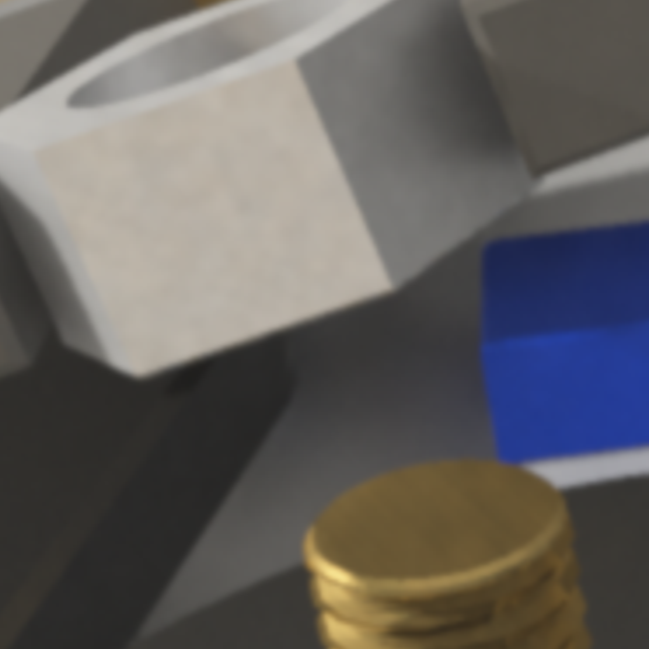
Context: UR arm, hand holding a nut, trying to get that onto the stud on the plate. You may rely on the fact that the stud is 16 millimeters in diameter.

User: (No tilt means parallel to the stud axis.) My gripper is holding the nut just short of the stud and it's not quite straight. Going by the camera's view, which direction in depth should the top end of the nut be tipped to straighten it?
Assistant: Toward the camera
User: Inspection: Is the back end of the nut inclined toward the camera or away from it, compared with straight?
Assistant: The back end is inclined 10° away from the camera.
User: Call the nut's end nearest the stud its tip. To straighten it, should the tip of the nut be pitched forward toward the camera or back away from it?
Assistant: The tip should be pitched back away from the camera.
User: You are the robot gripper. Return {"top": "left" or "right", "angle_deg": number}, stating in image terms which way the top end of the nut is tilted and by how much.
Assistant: {"top": "left", "angle_deg": 13}
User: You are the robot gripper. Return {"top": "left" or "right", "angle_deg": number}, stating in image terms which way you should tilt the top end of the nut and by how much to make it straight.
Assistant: {"top": "right", "angle_deg": 13}
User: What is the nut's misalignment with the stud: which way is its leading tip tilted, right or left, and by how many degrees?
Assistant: Right, 13 degrees
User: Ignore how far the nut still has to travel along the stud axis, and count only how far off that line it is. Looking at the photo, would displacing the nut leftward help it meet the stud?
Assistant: No
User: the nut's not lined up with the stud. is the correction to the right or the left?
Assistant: to the right
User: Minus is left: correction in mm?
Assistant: 5 mm
